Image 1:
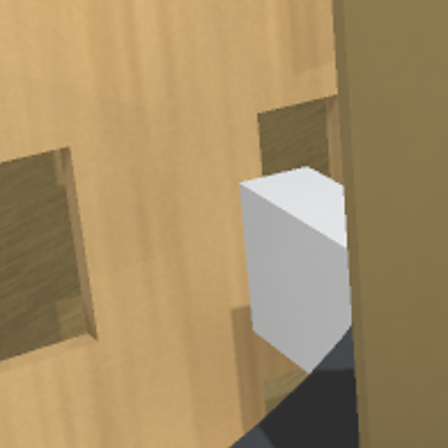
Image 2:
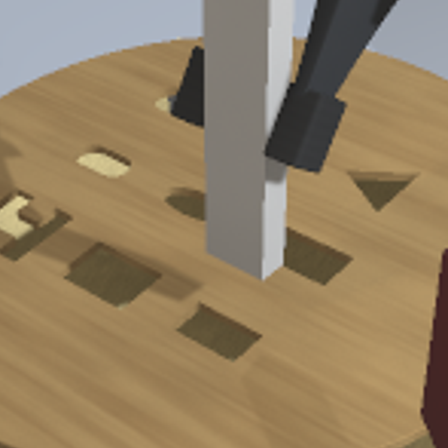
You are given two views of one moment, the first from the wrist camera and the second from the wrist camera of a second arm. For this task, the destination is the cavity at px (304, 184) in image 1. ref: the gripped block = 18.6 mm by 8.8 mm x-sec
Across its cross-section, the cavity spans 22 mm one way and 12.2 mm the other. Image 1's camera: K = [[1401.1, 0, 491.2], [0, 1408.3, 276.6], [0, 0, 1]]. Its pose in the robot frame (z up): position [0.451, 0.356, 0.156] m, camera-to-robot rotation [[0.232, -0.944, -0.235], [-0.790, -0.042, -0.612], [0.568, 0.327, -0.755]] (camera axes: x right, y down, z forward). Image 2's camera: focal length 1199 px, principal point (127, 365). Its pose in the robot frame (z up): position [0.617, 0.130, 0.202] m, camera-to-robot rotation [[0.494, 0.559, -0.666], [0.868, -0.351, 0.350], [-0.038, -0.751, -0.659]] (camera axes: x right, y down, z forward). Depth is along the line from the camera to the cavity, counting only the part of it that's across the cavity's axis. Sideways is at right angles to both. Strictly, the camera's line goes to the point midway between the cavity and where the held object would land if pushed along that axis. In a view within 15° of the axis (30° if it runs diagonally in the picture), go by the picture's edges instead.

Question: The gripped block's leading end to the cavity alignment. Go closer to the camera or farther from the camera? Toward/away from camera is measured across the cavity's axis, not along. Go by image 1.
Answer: Farther
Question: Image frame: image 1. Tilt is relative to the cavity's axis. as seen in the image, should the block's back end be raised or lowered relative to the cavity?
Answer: it should be raised.
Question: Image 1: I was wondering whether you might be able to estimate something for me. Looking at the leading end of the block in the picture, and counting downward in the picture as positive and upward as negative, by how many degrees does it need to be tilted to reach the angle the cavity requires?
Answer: +3°
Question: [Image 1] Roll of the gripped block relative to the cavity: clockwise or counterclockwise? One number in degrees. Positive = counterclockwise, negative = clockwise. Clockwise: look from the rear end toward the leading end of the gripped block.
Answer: 0
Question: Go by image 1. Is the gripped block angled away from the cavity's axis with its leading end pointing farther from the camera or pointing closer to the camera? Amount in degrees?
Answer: Farther, 3 degrees
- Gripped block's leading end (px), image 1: (279, 248)
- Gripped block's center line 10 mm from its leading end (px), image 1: (321, 276)
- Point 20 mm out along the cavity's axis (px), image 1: (395, 227)
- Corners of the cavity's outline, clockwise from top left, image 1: (257, 113), (337, 94), (347, 250), (271, 274)
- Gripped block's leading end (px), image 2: (244, 258)
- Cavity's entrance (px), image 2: (215, 331)
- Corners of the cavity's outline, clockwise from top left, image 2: (169, 327), (198, 301), (262, 335), (233, 362)
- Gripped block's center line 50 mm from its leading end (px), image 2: (246, 84)
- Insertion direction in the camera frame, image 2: [0.10, 0.70, 0.71]
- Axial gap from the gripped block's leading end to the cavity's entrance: 15.3 mm
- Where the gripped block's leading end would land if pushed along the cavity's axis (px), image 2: (246, 302)
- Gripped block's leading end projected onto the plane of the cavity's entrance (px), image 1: (213, 213)
